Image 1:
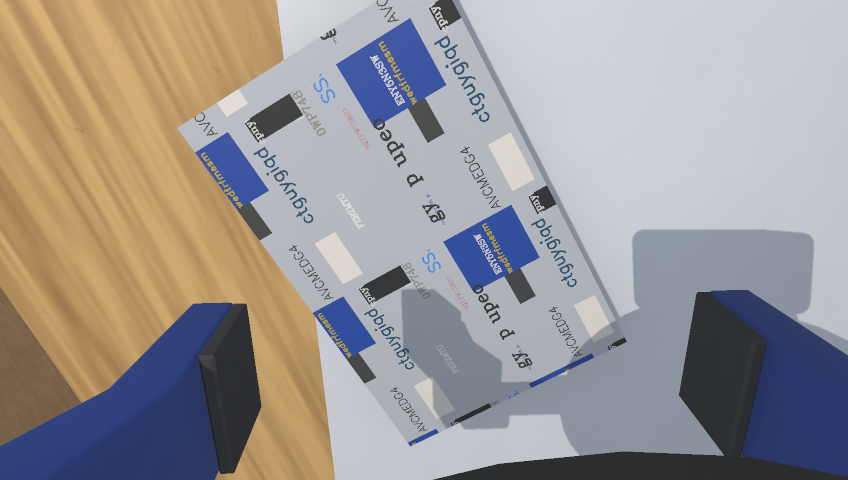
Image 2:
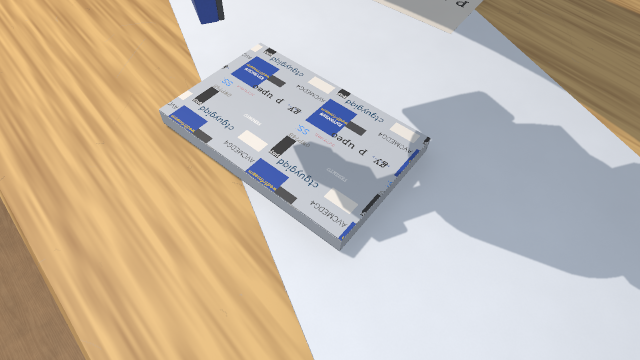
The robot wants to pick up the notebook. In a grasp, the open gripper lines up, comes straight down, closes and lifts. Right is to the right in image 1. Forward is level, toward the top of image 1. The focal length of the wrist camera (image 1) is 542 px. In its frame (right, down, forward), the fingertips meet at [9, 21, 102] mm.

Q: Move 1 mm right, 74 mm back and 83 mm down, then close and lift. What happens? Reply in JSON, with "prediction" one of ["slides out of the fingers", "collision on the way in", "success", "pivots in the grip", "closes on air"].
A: {"prediction": "slides out of the fingers"}

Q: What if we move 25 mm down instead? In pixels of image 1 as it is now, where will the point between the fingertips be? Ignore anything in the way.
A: [460, 291]

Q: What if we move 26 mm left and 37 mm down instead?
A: [352, 273]
